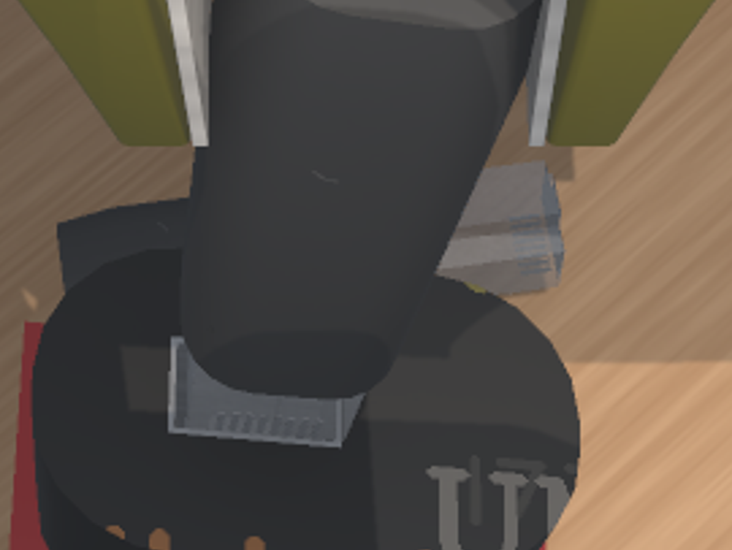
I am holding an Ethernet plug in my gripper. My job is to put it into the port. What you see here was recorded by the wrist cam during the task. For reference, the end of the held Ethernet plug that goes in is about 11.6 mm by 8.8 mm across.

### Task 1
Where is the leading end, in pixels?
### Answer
(266, 393)

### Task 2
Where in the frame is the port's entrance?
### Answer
(256, 392)

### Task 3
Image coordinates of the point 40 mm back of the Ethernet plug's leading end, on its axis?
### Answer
(352, 80)

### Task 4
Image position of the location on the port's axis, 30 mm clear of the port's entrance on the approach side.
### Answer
(311, 134)

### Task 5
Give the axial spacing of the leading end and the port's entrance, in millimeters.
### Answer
1.5 mm

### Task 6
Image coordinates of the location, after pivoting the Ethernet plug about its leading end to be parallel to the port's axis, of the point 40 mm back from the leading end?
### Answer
(354, 2)

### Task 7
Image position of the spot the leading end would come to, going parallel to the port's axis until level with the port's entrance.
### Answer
(264, 403)

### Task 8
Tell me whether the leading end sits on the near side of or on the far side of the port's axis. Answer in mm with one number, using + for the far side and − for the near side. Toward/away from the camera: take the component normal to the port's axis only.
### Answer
-0.7

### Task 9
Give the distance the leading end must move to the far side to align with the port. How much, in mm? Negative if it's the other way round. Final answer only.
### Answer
0.7

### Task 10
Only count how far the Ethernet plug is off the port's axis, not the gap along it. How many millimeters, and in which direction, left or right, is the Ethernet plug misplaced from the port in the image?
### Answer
0.7 mm, right

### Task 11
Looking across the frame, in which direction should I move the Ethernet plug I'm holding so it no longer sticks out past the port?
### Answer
To the left.

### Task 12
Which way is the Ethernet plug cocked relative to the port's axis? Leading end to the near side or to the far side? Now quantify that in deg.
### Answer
far side, 6 degrees

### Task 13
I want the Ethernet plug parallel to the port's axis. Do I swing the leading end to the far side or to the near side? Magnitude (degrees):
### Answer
near side, 6 degrees
